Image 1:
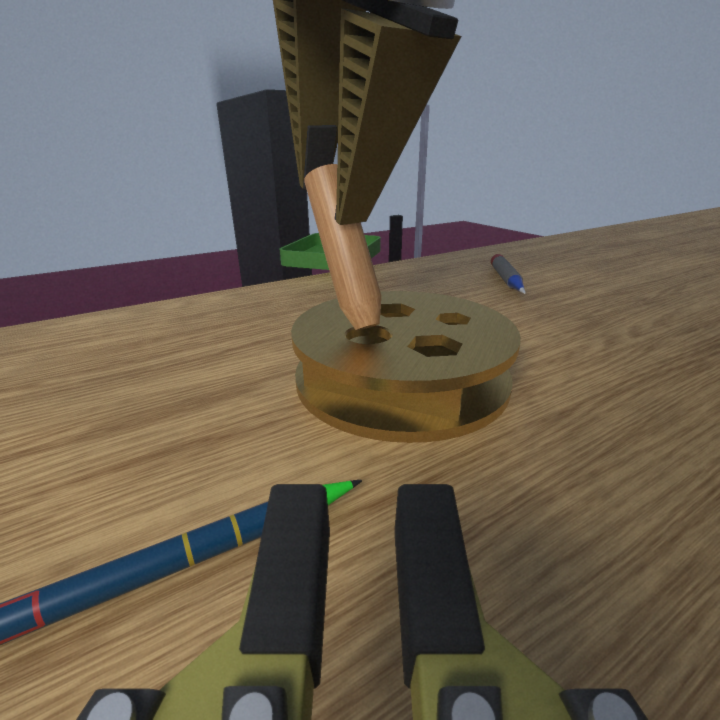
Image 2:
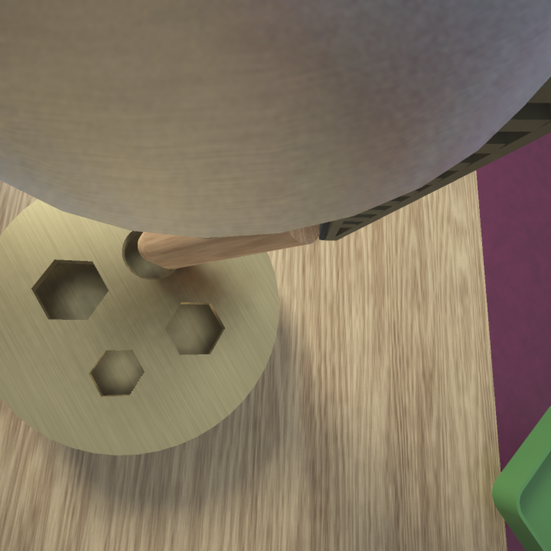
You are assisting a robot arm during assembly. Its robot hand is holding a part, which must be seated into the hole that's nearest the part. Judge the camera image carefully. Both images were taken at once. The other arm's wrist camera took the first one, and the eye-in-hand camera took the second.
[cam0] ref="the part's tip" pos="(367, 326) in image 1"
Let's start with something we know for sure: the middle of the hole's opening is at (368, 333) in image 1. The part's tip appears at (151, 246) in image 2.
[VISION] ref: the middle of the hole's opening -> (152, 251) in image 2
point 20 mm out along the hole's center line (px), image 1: (368, 300)
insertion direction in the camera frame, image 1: [0.01, 0.88, 0.47]
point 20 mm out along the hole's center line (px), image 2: (153, 239)
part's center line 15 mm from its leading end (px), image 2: (170, 241)
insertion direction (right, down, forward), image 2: [-0.32, 0.21, 0.92]
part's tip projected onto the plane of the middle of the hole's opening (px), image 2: (151, 249)
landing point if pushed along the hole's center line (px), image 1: (367, 334)

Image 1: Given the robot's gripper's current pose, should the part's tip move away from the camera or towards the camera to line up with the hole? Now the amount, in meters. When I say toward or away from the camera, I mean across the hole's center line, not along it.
0.001 m away

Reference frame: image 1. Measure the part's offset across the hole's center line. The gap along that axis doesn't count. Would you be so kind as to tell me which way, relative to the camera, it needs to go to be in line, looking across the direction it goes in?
Away from the camera

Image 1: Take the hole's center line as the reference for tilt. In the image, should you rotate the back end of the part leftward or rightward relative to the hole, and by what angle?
Rightward, 16°

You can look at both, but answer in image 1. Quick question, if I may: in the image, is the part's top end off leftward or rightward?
It is off 16° leftward.

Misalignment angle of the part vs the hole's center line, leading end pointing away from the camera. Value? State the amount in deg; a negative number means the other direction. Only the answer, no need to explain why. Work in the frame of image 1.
-28

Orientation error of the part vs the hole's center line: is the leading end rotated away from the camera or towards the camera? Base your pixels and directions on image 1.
towards

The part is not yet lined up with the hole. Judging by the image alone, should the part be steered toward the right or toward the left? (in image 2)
Toward the right

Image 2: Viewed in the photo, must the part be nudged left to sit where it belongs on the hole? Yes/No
No
